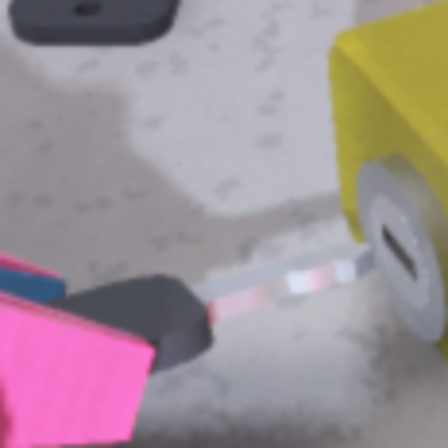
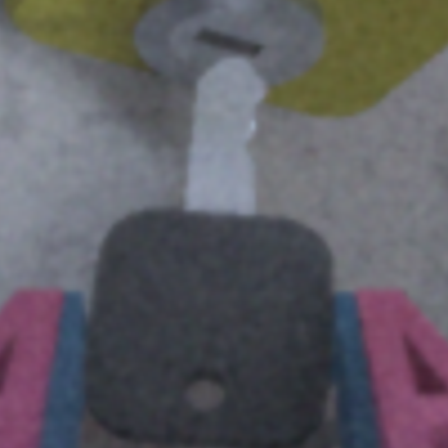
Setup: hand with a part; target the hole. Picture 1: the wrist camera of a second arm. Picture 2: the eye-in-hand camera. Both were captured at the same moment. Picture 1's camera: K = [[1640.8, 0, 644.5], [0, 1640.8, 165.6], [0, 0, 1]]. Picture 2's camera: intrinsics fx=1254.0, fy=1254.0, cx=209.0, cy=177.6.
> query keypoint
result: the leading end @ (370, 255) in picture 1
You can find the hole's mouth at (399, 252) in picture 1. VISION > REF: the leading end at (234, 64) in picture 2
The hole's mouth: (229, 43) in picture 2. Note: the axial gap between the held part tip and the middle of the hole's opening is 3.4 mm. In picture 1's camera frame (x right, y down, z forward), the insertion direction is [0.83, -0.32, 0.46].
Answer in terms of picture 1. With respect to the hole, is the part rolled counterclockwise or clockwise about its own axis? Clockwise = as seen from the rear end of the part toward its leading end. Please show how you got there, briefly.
Across its leading end, its midline runs from (368, 245) to (372, 265)
Matched to the hole, that would run from (370, 247) to (371, 263)
So it's rolled about 26° counterclockwise
Answer: Counterclockwise
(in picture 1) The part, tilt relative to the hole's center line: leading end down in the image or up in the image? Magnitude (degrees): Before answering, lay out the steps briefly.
Leading end at (370, 255)
20 mm back along its center line: (186, 309)
If it were straight, that would be at (192, 323)
The difference has a component of 15.0 px up in the image
At about 9.81 px/mm, that's 15.0 / 9.81 = 1.5 mm
Its rear end leans asin(1.5 / 20) = 4° that way, so its leading end points down in the image
Answer: Down, 4°
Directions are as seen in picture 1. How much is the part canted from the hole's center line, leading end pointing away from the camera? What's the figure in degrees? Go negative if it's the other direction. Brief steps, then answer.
If it were straight, the part would be seen about 73° from end-on
It's seen about 75° from end-on
Its rear end leans 75 - 73 = 2° away from the camera, so its leading end points toward the camera
Answer: -2
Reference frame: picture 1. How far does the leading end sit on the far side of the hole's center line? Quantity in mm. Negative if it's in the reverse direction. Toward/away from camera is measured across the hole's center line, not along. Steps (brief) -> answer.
Picture 1: leading end at (370, 255), hole at (399, 252)
Picture 2: leading end at (234, 64), hole at (229, 43)
Let g be the gap along the axis, d the offset away from picture 1's camera, and s the offset downward in picture 1
s ≈ -0.8 mm
In picture 1 it looks 3.0 mm out along the axis: 0.95 g + 0.31 d = 3.0
In picture 2 it looks 0.6 mm across the axis (right is positive): -0.95 d + 0.32 s = 0.6
Solving: g = 3.5 mm, d = -0.9 mm
Answer: -0.9
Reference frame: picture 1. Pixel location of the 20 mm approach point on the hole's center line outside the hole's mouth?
(225, 318)
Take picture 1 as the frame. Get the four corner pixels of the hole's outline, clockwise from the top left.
(382, 221), (415, 263), (417, 282), (383, 241)
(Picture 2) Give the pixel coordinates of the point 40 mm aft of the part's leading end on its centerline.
(202, 419)
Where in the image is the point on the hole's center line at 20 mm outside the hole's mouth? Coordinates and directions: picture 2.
(225, 207)
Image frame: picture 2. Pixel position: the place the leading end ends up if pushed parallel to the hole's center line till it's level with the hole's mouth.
(235, 37)
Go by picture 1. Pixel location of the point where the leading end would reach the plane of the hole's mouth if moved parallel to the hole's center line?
(399, 244)
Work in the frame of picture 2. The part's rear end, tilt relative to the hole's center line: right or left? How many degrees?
Left, 3°
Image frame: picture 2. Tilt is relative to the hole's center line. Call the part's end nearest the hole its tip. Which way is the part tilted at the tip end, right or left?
Right
